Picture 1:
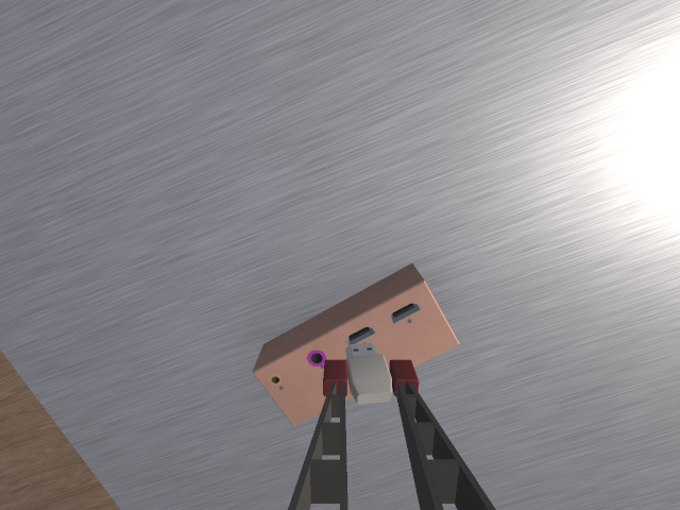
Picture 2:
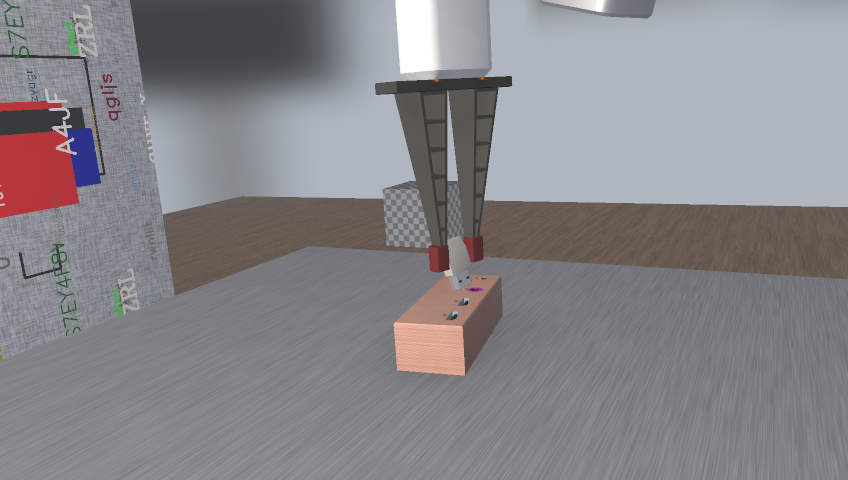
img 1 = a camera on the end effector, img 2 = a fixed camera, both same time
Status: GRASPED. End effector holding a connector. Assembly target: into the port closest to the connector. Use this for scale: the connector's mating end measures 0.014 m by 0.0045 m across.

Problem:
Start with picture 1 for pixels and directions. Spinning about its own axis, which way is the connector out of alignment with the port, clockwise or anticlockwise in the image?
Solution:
It's out clockwise.

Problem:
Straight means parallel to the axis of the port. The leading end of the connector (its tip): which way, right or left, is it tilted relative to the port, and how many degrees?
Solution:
Left, 6°

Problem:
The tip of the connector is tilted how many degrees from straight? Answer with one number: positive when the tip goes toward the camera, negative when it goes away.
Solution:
+13°
